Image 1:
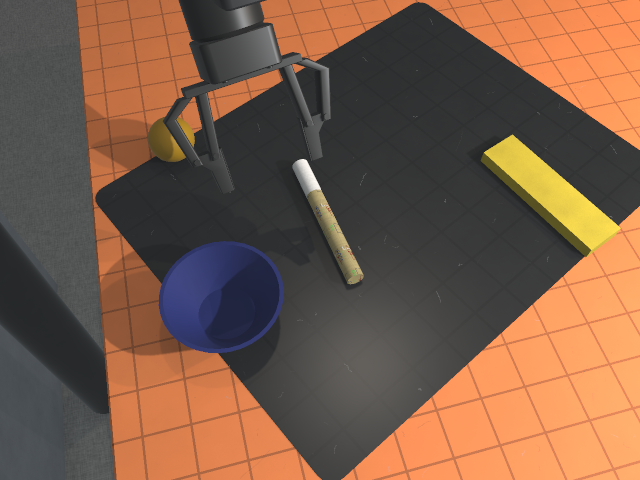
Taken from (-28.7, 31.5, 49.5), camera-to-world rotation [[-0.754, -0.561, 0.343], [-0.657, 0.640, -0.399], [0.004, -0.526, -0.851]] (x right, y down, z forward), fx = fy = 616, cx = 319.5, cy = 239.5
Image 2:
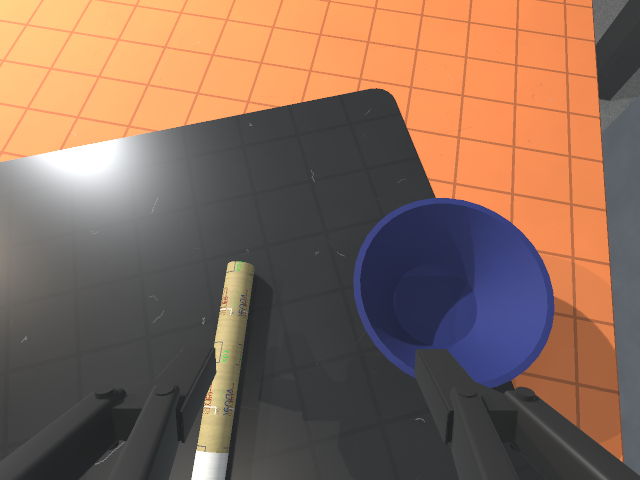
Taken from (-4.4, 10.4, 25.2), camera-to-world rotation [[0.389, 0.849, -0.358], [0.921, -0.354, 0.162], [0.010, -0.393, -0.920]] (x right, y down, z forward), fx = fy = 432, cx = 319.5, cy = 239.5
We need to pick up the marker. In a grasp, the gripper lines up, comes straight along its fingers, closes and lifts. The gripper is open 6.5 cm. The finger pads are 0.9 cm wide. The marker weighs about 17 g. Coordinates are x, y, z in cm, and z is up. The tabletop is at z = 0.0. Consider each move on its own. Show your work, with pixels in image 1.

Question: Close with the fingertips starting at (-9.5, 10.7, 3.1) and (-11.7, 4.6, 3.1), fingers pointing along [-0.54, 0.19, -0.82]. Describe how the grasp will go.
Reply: Open fingertips: (309, 243) and (371, 214)
Their height above the table: 3.1 cm
Way in: clear.
Between the pads: nothing. They close 1.5 cm short of it.
Answer: The fingers miss it, and close on air.

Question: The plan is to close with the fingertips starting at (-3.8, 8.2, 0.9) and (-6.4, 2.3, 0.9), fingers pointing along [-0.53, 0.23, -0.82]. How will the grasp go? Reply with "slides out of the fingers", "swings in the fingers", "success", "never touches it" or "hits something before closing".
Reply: Open fingertips: (281, 206) and (341, 182)
Their height above the table: 0.9 cm
Way in: clear.
The fingers overlap it by 1.2 cm from their tips.
Width at the pads: 1.5 cm
Once gripped, the pads press on it head-on.
Weight: about 17 g
Center of mass: (325, 218)
The pads can hold that.
Answer: success

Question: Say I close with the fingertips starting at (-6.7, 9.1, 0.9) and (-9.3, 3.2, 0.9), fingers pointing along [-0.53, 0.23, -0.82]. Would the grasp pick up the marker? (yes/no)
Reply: Open fingertips: (297, 228) and (359, 204)
Their height above the table: 0.9 cm
Way in: clear.
The fingers overlap it by 1.1 cm from their tips.
Width at the pads: 1.5 cm
Once gripped, the pads press on it about 5° from head-on.
Weight: about 17 g
Center of mass: (325, 218)
The pads can hold that.
Answer: yes
